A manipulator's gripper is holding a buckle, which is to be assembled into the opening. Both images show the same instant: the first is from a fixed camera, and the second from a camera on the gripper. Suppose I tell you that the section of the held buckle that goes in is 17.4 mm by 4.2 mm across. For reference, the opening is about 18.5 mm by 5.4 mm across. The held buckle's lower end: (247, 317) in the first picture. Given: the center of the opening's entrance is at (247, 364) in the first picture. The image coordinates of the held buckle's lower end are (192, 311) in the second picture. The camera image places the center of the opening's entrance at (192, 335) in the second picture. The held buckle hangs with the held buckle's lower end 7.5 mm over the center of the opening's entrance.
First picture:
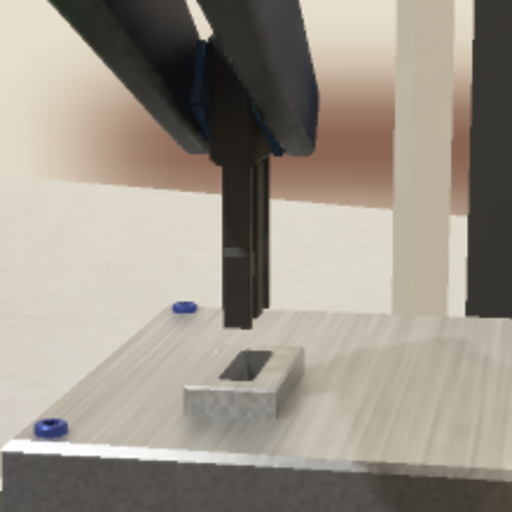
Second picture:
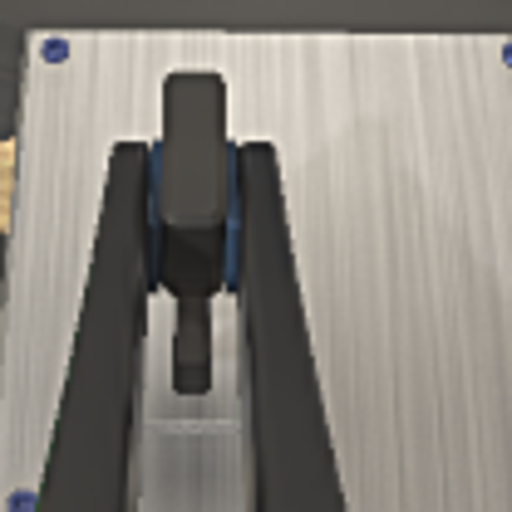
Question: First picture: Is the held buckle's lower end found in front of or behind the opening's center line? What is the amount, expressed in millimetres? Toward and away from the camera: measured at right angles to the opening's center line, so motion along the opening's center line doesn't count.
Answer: 0.1 mm behind

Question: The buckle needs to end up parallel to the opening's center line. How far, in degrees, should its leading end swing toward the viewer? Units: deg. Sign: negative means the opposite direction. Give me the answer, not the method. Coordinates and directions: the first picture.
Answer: 0
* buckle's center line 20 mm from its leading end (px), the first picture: (246, 186)
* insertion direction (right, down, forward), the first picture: [0.01, 0.98, 0.22]
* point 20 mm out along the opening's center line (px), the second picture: (192, 270)
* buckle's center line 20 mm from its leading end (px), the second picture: (193, 241)
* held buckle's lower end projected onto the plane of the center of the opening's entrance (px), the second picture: (192, 335)
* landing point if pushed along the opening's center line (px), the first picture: (247, 364)
